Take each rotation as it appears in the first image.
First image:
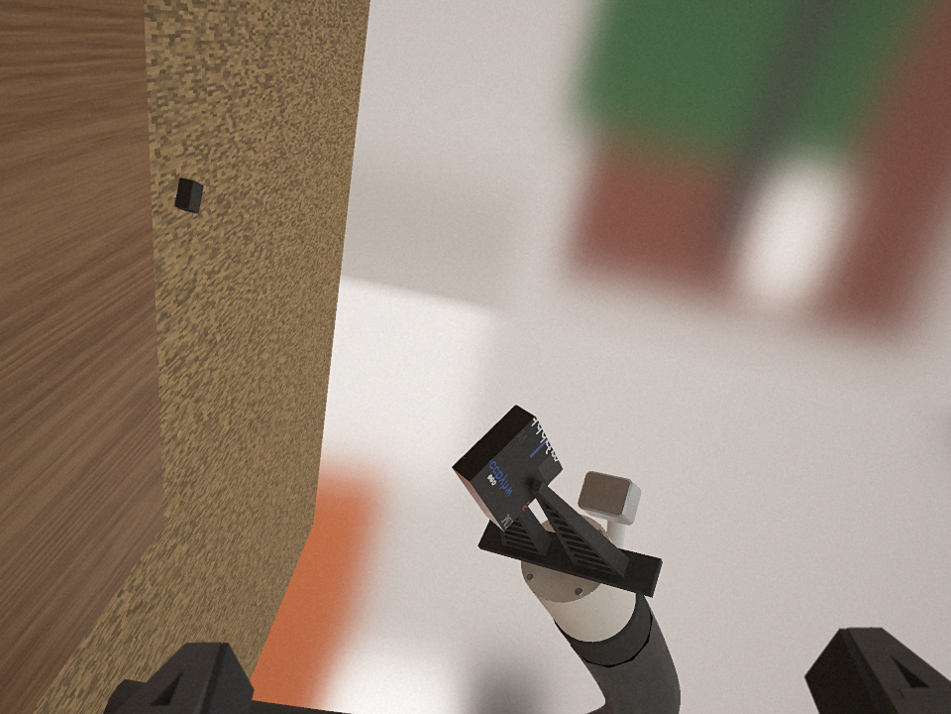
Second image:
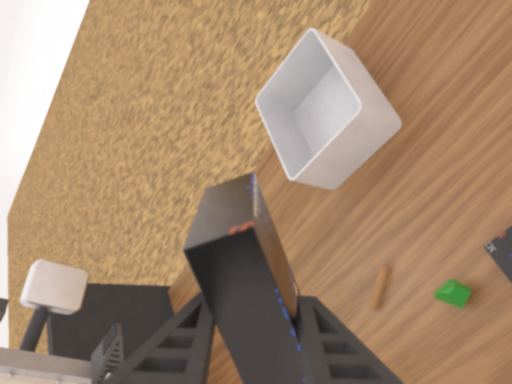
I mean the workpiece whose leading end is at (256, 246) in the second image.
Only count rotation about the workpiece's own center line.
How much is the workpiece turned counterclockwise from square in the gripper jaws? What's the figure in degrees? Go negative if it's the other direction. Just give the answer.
-22.6
